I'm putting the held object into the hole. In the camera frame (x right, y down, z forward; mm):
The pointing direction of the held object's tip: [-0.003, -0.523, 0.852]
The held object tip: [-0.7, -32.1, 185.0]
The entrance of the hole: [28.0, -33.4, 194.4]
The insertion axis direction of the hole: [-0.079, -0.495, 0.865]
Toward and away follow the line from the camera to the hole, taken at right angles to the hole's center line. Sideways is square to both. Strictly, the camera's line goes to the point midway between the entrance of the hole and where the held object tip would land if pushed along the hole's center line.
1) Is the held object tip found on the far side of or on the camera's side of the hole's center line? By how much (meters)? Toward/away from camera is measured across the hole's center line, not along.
Camera's side, 0.015 m
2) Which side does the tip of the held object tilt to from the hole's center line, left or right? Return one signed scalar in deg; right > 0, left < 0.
5
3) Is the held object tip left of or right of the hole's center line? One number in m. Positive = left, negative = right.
0.026
